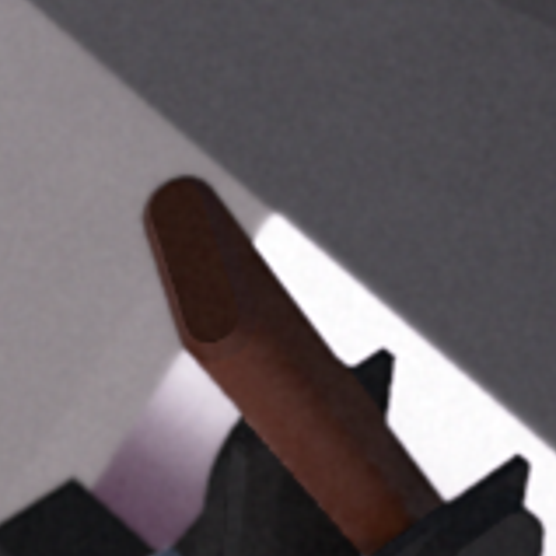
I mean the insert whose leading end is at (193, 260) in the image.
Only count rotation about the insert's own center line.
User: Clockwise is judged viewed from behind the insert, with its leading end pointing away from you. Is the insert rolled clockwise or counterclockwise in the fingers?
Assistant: counterclockwise
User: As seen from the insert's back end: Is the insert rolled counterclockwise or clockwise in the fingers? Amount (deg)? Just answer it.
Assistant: 28° counterclockwise
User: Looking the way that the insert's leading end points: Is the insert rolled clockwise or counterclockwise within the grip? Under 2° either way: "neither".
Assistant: counterclockwise
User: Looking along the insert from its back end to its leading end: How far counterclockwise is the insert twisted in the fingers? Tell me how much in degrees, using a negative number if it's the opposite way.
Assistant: 28
